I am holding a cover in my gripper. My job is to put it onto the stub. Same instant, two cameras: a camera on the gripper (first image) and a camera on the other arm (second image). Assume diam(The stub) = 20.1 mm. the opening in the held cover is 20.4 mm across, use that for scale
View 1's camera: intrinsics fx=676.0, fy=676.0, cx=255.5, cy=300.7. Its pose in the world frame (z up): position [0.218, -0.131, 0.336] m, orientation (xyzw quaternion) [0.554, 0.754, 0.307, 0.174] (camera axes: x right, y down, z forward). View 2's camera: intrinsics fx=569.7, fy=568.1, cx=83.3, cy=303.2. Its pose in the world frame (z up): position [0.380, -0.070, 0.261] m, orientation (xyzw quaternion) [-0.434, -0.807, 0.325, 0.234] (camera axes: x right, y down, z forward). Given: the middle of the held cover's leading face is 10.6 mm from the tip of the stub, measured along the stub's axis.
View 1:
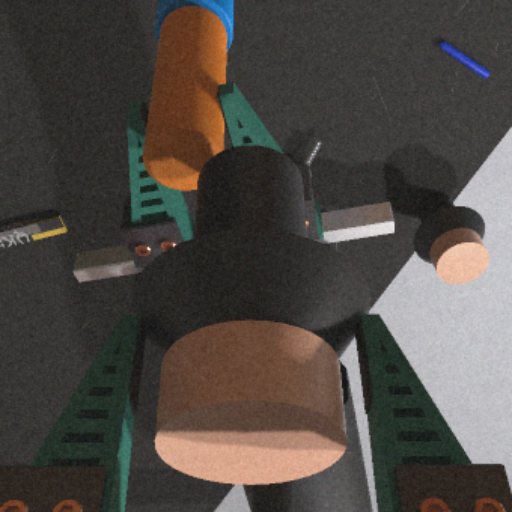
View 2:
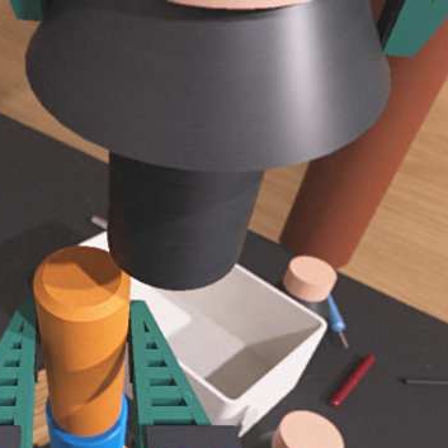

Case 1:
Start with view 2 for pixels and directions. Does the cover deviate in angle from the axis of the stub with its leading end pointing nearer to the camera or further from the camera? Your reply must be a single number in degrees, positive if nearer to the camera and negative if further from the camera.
0
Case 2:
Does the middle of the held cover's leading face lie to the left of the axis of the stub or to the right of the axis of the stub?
Right
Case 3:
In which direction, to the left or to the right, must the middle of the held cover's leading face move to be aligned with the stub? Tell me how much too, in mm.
Left, 17 mm
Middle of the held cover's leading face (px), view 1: x=250, y=185
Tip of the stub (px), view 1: x=182, y=166
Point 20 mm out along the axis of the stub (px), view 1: x=177, y=224
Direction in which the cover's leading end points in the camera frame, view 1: [-0.01, -0.80, 0.61]
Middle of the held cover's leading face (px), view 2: x=173, y=239
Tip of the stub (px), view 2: x=82, y=275
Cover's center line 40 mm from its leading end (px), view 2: x=206, y=29
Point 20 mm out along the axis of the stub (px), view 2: x=80, y=202
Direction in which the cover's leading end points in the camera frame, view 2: [0.02, 0.59, 0.80]
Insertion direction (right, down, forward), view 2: [0.02, 0.59, 0.80]
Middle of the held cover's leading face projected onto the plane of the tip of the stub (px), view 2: x=167, y=275
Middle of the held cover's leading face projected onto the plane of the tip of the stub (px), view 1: x=250, y=155
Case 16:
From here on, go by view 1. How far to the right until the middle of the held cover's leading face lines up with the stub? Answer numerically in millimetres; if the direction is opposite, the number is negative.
-17
